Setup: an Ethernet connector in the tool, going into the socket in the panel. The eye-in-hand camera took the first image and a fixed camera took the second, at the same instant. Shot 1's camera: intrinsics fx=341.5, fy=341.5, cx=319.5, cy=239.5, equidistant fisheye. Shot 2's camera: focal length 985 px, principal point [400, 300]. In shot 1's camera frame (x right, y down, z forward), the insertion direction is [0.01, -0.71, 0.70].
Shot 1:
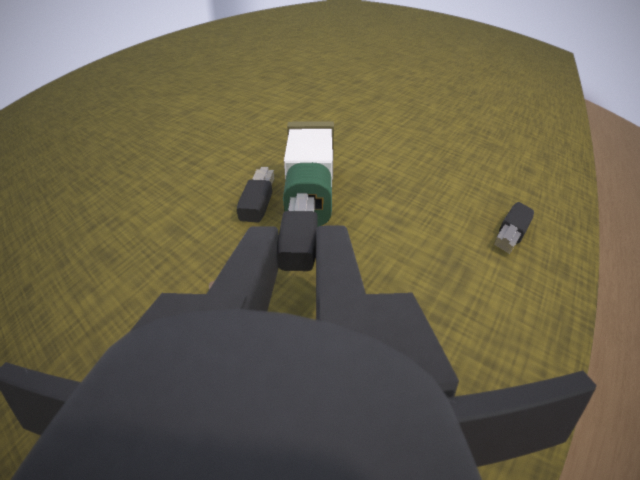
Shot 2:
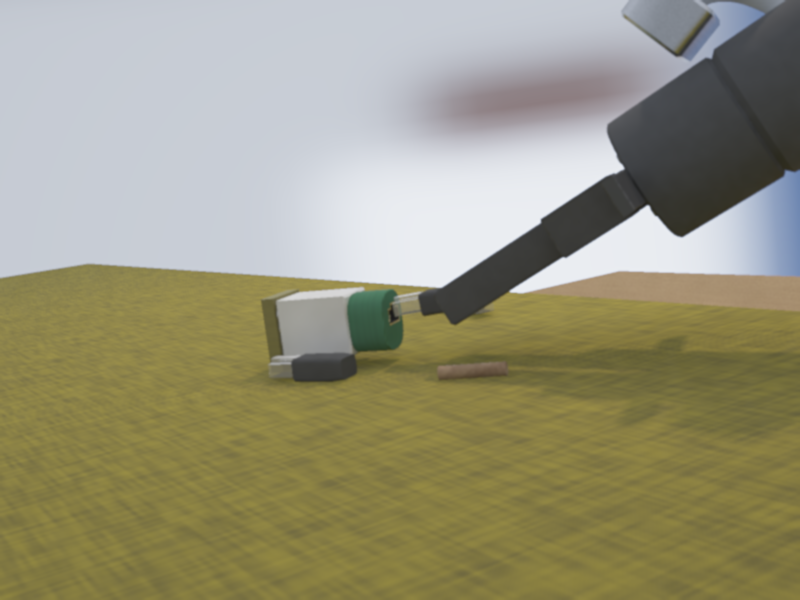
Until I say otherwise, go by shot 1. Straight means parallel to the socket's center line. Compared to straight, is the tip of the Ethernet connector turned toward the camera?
No

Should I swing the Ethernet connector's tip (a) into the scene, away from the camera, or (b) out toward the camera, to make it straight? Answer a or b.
b

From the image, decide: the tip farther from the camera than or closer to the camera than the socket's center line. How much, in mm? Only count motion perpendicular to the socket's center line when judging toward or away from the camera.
3.7 mm closer

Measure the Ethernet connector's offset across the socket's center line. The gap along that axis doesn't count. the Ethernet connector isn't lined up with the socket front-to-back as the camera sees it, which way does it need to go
back, away from the camera

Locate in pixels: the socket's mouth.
[310, 203]

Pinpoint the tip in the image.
[302, 202]

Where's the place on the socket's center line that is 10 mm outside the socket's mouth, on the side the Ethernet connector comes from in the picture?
[309, 216]

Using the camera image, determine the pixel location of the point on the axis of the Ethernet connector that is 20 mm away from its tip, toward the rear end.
[299, 227]

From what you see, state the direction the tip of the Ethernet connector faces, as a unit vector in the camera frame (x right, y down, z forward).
[0.03, -0.64, 0.77]

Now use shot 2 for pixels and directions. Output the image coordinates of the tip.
[397, 307]

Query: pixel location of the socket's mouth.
[393, 314]

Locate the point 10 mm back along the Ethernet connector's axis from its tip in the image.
[415, 304]

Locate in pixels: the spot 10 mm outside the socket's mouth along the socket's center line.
[412, 313]

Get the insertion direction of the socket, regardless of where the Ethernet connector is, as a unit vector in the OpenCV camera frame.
[-0.92, 0.07, 0.38]

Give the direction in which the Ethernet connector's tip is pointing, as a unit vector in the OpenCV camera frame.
[-0.90, 0.16, 0.41]

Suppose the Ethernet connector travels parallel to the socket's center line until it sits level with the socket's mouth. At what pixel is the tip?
[390, 308]

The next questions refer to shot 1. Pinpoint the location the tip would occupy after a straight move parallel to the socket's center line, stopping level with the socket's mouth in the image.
[303, 197]
